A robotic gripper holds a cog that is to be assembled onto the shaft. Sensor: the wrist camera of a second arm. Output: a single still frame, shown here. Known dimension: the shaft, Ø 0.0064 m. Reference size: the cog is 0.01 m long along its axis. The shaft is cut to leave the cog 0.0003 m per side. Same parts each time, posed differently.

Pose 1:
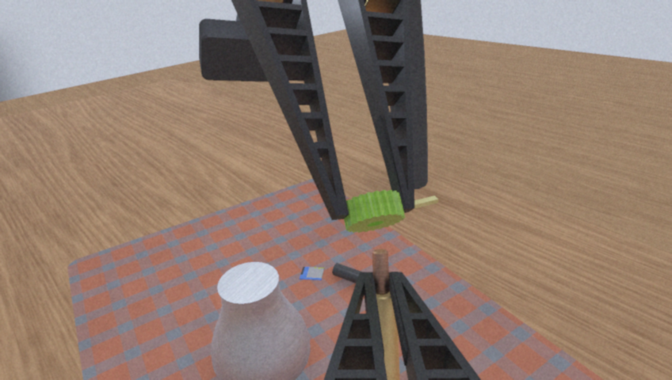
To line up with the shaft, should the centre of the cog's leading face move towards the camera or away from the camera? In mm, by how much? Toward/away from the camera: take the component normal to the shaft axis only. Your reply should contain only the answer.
towards, 3.2 mm

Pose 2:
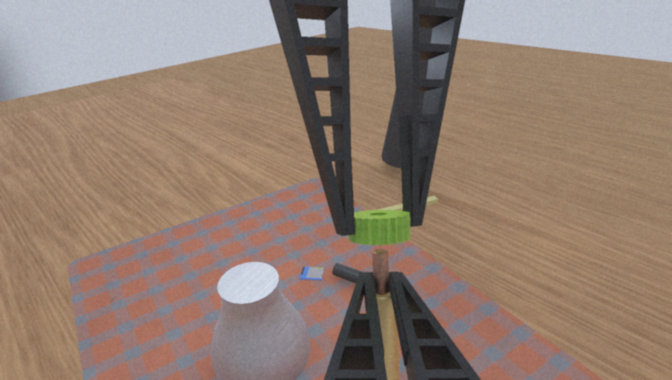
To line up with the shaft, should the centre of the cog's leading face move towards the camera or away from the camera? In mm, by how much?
0.0 mm

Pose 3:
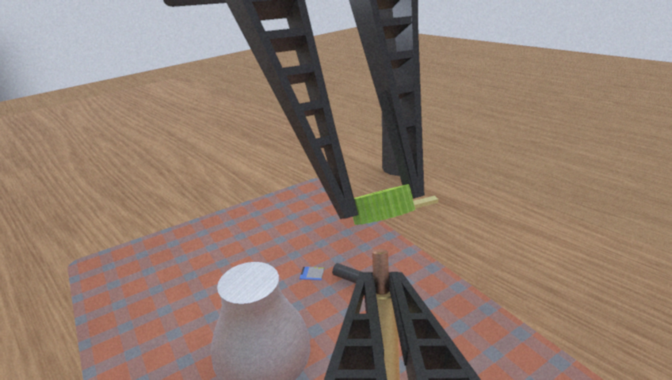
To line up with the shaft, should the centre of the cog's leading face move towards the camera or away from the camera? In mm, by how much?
away, 1.9 mm

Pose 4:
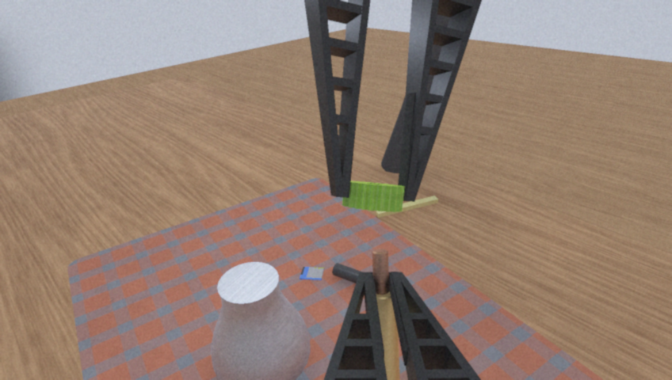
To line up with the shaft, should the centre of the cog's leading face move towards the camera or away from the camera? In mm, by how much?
towards, 4.8 mm
